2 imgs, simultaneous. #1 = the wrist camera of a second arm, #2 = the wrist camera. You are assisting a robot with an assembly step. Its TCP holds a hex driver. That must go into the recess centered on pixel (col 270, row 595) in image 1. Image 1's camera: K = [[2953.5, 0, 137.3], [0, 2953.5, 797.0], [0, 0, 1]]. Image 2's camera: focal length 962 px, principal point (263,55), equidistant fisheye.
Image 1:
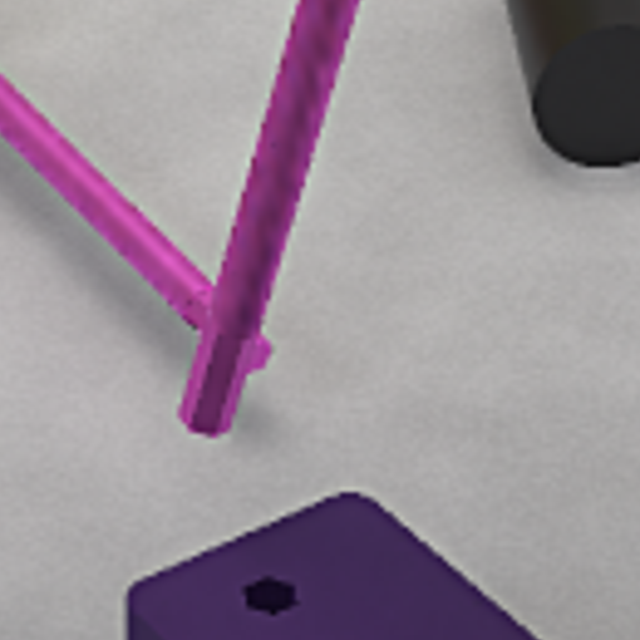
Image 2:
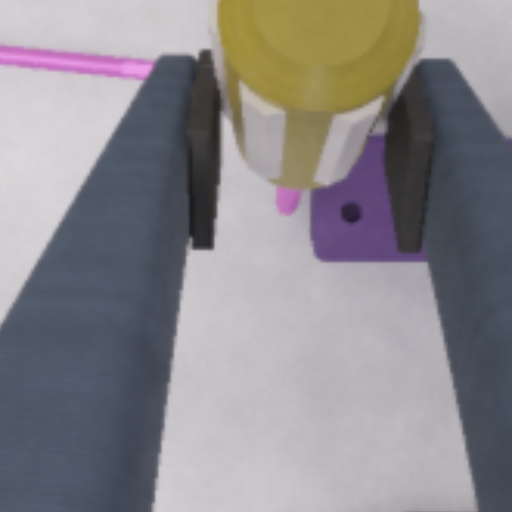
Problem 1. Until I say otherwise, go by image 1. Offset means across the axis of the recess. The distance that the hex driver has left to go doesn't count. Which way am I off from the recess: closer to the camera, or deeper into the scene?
Deeper into the scene.
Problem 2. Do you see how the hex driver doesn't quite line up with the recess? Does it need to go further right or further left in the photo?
It needs to go further right.
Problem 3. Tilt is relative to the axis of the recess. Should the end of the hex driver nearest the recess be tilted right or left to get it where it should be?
right
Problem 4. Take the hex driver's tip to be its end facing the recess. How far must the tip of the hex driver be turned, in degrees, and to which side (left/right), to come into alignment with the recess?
13 degrees, right
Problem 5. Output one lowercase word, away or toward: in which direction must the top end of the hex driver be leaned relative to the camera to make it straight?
toward
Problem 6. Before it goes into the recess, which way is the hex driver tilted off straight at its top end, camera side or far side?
Far side
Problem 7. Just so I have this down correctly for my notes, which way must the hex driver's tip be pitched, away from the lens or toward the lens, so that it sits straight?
Away
